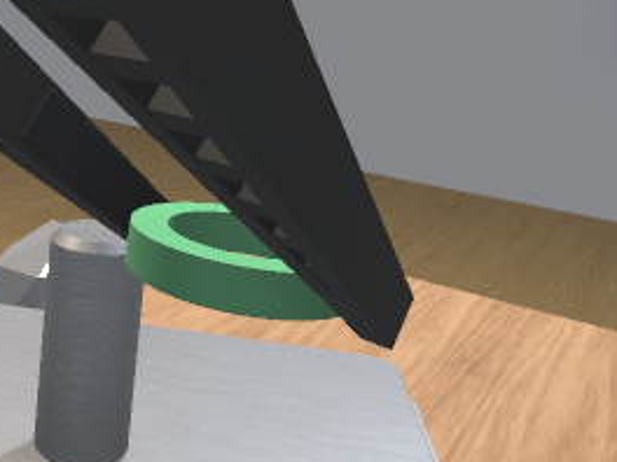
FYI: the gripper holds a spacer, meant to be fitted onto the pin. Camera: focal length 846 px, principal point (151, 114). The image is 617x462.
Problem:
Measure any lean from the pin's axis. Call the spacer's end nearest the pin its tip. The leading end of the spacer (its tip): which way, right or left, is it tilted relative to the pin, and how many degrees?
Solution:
Left, 2.3°
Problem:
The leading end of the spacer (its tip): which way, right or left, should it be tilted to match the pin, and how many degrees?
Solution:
Right, 2.3°
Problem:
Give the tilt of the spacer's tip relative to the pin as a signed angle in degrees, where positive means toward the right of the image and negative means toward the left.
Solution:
-2.3°
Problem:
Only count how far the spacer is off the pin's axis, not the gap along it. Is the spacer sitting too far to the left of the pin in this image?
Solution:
No
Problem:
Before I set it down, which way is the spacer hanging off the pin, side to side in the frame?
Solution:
Right
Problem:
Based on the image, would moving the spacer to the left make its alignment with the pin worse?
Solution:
No
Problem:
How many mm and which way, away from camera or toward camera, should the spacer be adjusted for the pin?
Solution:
22.4 mm away from the camera.
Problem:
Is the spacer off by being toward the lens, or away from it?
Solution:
Toward the lens, 22.4 mm.
